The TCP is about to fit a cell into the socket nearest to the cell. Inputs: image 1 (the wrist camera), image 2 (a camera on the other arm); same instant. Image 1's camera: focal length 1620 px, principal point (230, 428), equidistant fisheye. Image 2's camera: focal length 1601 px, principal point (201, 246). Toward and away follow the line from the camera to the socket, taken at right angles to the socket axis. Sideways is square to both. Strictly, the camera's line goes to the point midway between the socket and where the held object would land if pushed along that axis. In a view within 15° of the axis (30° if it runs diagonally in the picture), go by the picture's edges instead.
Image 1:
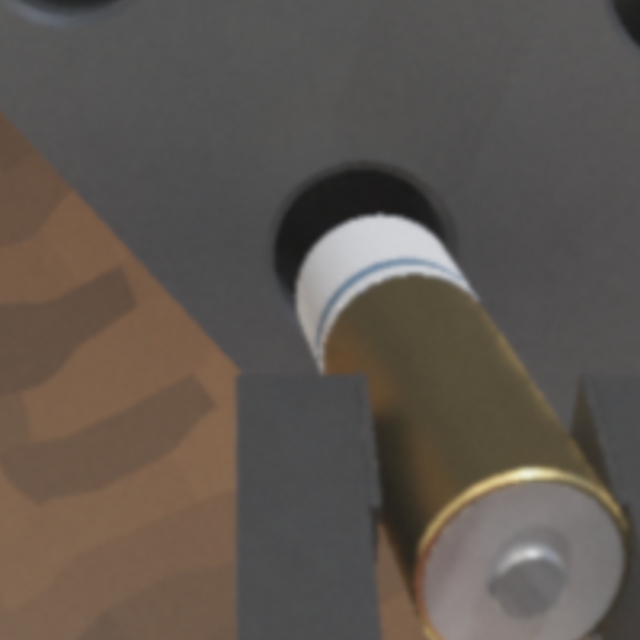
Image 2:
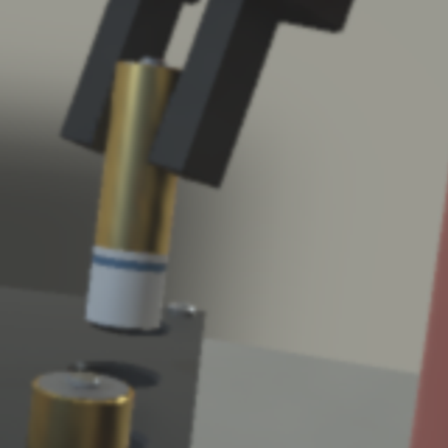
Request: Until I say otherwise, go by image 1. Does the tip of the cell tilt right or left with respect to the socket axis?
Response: left
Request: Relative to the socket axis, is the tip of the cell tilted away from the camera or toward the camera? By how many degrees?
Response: toward, 7 deg
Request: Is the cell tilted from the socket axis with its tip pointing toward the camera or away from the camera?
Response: toward
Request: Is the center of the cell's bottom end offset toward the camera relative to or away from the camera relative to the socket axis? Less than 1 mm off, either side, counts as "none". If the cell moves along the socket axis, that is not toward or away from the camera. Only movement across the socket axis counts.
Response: none
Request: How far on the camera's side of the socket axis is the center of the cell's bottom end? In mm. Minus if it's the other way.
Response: -0.6
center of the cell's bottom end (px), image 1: (375, 291)
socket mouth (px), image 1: (362, 257)
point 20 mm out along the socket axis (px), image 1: (388, 316)
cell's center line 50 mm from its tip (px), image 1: (524, 576)
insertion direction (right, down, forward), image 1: [-0.03, -0.35, 0.94]
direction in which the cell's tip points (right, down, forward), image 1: [-0.11, -0.43, 0.90]
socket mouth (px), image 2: (115, 374)
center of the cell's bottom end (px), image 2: (122, 324)
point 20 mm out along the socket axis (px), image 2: (126, 273)
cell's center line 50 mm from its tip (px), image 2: (153, 65)
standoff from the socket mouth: 10.0 mm
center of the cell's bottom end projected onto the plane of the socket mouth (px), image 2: (116, 373)
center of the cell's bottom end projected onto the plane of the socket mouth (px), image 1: (362, 263)
